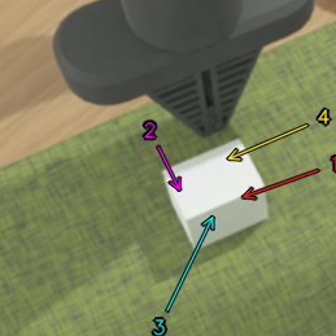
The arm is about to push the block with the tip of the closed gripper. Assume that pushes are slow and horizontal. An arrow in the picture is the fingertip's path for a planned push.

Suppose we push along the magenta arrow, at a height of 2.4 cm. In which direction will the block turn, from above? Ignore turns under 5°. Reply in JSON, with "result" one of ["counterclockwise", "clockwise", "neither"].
{"result": "counterclockwise"}

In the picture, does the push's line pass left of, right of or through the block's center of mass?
Left of it

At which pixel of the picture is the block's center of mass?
(216, 195)

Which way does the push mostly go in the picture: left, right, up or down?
down

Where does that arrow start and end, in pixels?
From (158, 146) to (179, 189)
